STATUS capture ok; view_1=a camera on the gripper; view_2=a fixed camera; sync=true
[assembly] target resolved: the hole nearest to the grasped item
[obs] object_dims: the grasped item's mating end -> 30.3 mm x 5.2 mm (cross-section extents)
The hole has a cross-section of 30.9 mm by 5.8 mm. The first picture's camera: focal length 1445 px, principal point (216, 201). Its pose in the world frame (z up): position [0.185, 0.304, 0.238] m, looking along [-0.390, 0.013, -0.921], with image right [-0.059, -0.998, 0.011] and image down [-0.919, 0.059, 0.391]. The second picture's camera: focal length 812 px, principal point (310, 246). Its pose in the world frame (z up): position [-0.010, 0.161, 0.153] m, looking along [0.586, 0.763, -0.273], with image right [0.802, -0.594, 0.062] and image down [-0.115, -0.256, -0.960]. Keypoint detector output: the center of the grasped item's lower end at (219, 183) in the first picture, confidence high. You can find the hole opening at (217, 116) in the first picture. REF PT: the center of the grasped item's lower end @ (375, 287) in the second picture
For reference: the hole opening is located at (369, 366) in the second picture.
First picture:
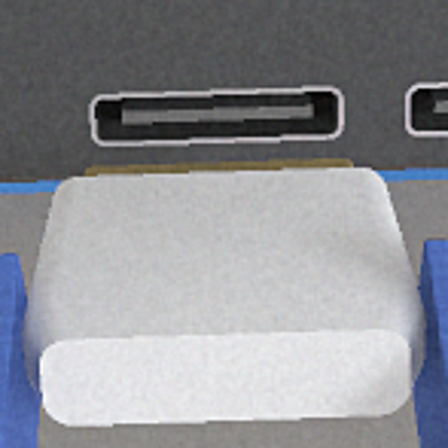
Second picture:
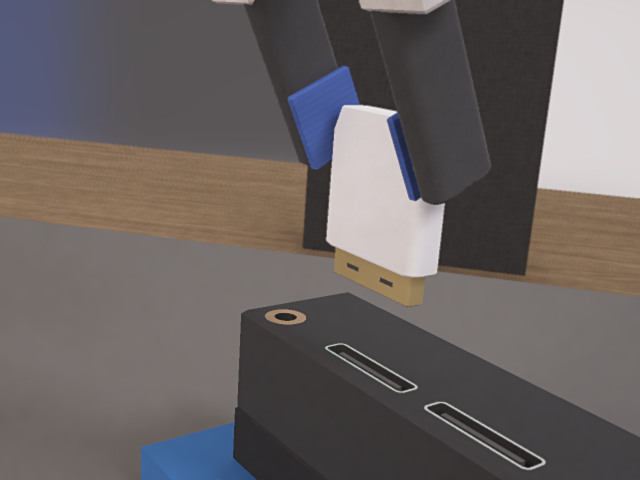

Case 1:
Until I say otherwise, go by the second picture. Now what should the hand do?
It's lined up and straight, so slide it straight in.
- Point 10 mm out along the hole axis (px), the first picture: (218, 144)
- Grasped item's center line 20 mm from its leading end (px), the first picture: (221, 258)
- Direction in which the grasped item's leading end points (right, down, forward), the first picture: [-0.01, -0.39, 0.92]
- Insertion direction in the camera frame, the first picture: [-0.01, -0.39, 0.92]
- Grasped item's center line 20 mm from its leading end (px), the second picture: (382, 210)
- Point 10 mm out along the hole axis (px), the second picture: (372, 330)
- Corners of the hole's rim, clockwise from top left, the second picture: (325, 347), (342, 343), (417, 387), (399, 392)
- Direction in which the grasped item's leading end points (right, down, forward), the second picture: [-0.06, 0.96, 0.27]
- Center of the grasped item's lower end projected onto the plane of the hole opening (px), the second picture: (368, 366)
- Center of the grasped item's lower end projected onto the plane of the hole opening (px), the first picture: (216, 117)

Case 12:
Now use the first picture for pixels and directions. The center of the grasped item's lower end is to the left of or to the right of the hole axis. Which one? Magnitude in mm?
0.0 mm
